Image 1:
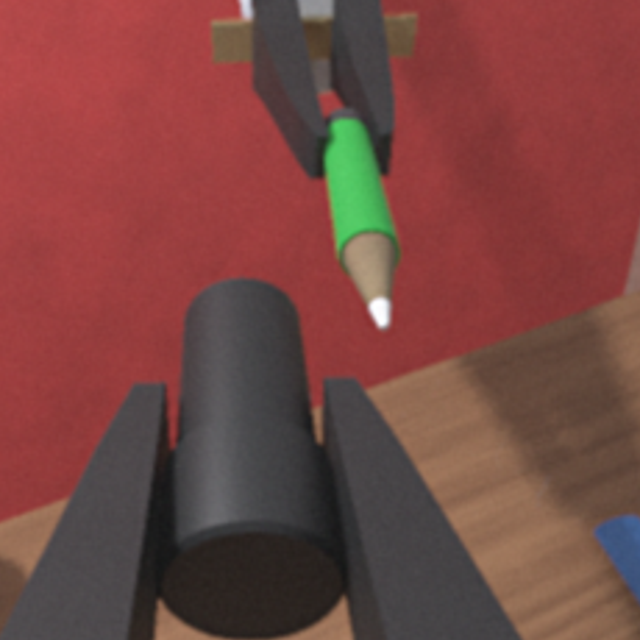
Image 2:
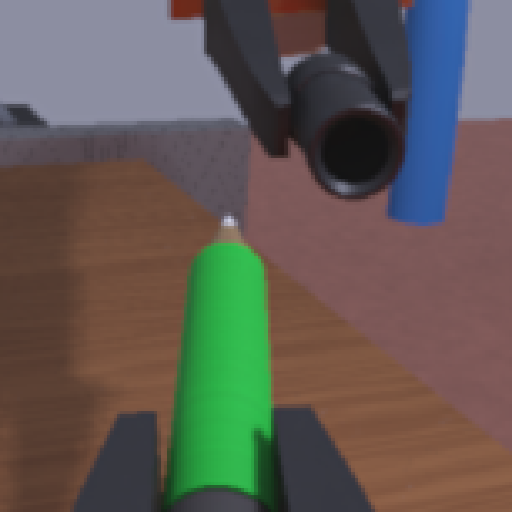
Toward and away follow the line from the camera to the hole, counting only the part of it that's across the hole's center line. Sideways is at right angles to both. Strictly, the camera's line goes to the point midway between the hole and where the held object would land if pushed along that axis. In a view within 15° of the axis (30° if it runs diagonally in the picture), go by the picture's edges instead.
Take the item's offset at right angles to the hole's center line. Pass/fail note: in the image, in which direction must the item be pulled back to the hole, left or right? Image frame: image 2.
Right

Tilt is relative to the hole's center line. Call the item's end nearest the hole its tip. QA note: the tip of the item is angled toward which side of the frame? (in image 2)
Right
